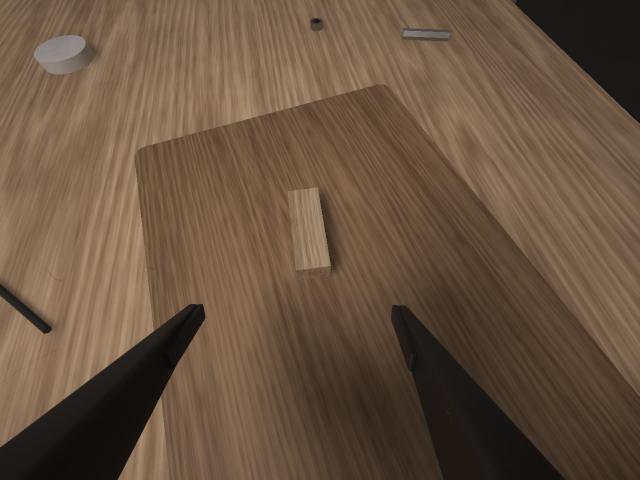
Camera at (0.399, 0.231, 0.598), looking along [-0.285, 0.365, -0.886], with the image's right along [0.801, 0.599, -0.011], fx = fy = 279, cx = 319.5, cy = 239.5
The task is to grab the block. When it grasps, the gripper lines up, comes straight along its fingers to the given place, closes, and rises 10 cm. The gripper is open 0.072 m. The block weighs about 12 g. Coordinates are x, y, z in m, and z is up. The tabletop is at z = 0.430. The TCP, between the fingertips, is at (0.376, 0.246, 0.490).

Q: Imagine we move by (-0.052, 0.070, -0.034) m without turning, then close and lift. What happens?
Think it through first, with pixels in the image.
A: Open fingertips: (251, 185) and (364, 185)
Their height above the table: 0.026 m
Way in: clear.
Between the pads: nothing. They close 0.010 m to the side of it.
Answer: The fingers miss it, and close on air.

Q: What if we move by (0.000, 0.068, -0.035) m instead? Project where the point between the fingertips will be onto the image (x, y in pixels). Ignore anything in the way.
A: (375, 230)

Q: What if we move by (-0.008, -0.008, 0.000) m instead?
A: (268, 315)
